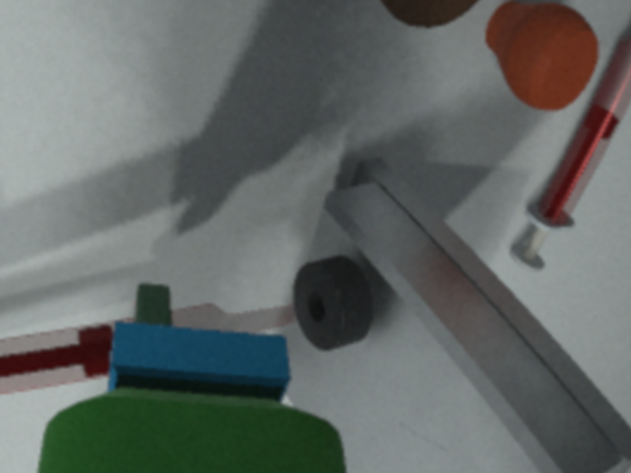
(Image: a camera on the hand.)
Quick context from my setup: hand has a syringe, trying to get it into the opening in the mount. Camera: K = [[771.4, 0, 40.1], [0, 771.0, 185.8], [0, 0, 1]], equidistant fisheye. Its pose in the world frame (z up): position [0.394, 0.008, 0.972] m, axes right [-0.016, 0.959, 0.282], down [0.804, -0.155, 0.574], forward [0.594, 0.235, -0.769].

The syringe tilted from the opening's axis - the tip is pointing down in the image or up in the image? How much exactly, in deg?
Down, 3°
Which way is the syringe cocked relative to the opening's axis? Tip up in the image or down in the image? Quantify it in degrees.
Down, 3°
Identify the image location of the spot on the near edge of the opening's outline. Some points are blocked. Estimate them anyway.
(323, 305)
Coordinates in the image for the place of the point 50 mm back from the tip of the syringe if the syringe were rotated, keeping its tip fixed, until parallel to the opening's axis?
(44, 373)
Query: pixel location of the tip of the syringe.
(292, 313)
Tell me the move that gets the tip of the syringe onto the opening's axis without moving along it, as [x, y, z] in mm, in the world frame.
[0.1, 0.0, 0.0]
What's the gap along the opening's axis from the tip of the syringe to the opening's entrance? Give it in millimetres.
5.8 mm
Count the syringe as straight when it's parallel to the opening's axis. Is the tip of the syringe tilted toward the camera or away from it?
toward
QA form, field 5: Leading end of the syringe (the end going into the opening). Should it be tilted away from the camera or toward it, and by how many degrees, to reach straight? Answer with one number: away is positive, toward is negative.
9°
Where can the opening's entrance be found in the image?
(316, 307)
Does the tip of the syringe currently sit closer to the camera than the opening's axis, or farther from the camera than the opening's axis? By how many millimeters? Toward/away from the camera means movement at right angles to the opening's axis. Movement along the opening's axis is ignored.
0.0 mm
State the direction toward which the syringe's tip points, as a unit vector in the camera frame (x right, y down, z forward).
[0.99, -0.15, 0.07]
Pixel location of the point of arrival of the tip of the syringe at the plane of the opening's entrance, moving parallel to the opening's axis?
(316, 307)
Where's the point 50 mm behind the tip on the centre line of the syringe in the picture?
(37, 361)
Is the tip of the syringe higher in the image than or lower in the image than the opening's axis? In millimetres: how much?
Higher, 0.1 mm
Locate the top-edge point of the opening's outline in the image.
(312, 292)
